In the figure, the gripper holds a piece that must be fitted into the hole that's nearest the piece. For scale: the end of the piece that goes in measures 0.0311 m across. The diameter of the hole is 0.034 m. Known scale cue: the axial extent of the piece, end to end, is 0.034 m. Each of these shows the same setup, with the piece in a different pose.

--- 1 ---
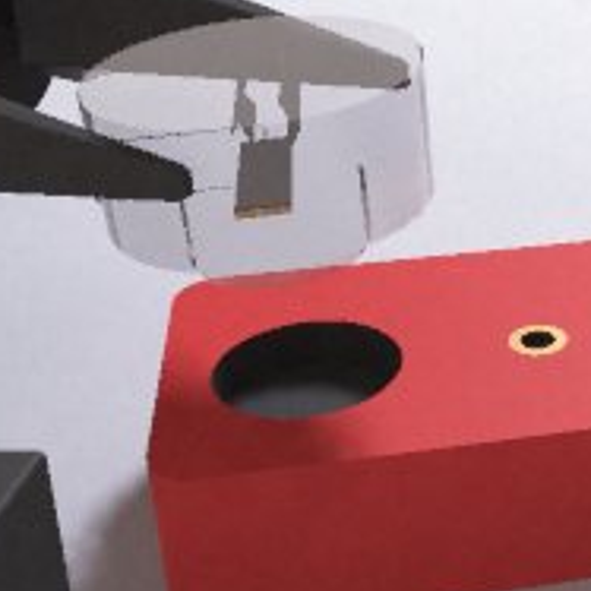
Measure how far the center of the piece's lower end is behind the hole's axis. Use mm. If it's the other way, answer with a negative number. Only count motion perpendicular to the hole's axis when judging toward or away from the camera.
+1.6
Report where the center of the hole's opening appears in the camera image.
[308, 366]
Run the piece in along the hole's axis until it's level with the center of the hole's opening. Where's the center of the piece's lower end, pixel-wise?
[295, 363]
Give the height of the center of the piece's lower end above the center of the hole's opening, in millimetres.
23.4

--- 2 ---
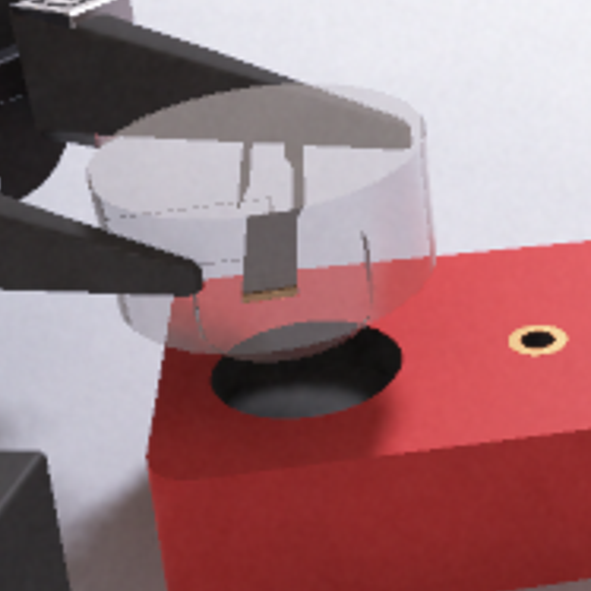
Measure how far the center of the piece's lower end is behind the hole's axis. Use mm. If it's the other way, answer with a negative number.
+2.1
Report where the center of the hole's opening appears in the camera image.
[308, 366]
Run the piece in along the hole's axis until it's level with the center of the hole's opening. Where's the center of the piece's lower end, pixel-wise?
[293, 362]
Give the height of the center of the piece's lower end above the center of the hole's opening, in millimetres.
9.6

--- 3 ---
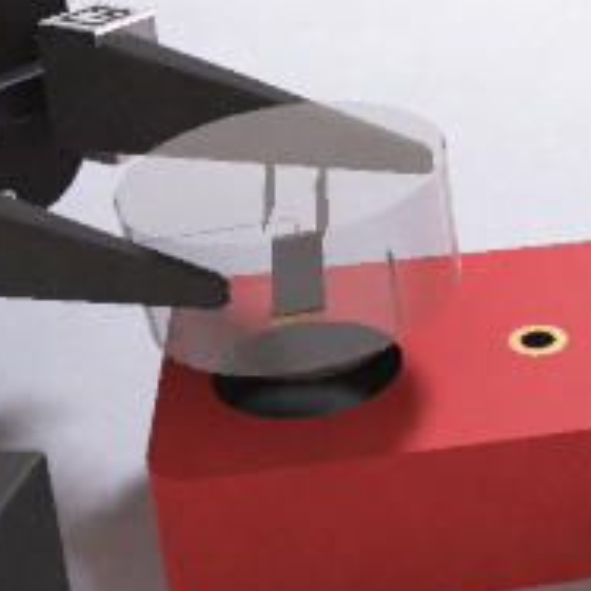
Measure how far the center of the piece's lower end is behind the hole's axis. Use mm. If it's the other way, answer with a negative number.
+2.3
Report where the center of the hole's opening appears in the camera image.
[308, 366]
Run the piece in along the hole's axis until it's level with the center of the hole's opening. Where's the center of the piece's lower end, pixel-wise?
[319, 358]
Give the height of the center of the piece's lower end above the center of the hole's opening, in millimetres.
5.3

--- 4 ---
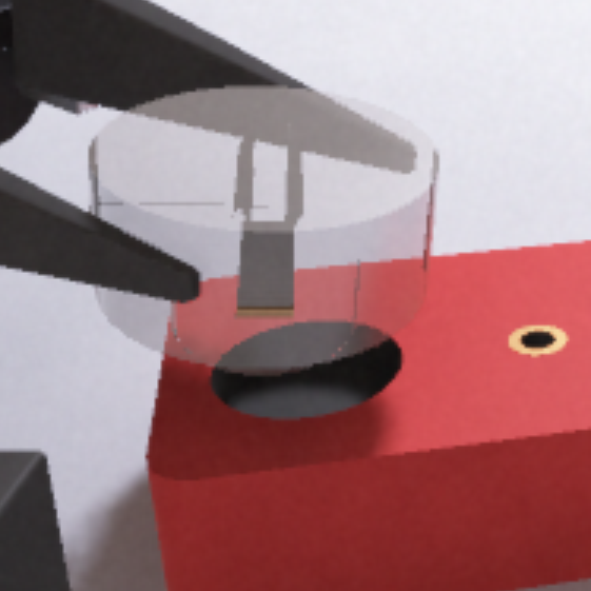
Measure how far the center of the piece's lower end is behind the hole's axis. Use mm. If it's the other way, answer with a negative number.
-3.4
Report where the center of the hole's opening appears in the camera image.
[308, 366]
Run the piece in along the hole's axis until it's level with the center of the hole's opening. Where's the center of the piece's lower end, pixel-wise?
[271, 381]
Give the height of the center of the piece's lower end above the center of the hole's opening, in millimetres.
11.1

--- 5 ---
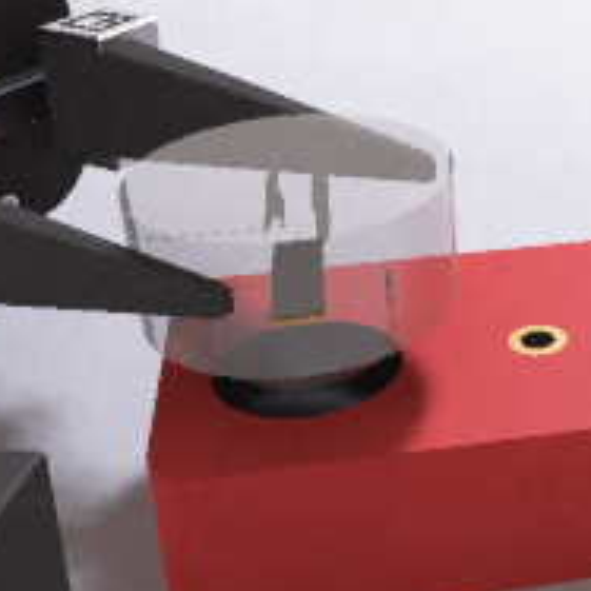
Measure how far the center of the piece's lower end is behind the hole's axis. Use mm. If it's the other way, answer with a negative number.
+0.6
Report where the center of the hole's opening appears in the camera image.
[308, 366]
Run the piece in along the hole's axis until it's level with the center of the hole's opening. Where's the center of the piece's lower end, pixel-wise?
[310, 364]
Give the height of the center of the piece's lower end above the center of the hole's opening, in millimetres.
4.2
